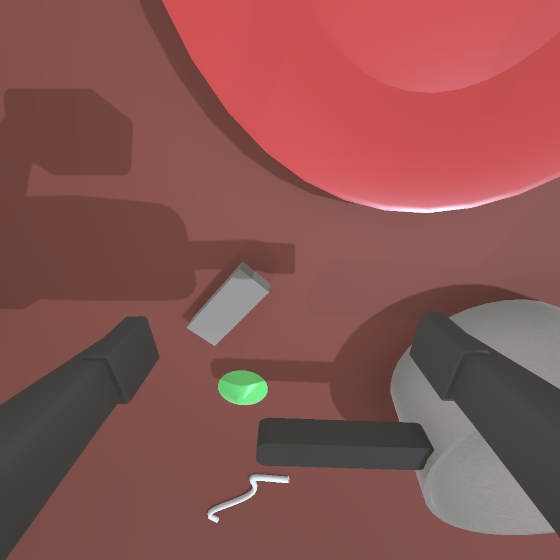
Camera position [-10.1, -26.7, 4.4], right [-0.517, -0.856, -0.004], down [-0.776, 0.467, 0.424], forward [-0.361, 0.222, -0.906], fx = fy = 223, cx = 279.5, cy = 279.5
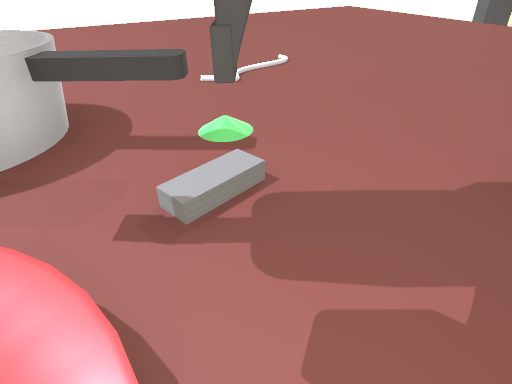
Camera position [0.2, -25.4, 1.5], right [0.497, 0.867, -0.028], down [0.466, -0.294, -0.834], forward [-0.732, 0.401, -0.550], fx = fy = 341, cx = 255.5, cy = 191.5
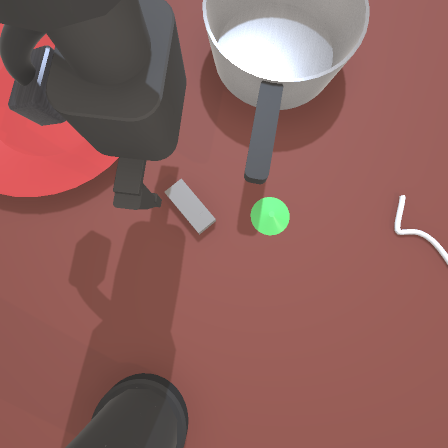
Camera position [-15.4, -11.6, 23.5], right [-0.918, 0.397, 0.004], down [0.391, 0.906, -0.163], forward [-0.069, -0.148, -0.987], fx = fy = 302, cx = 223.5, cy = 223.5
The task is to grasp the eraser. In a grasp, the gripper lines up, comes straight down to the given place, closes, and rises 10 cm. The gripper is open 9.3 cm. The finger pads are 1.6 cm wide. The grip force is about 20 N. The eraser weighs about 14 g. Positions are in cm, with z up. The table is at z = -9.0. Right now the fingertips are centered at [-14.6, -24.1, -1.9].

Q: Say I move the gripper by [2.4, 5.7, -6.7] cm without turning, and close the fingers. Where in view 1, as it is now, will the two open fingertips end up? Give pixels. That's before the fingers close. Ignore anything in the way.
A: [116, 280] and [258, 277]

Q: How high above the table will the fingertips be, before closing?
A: 0.3 cm

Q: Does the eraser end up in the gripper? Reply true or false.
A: false
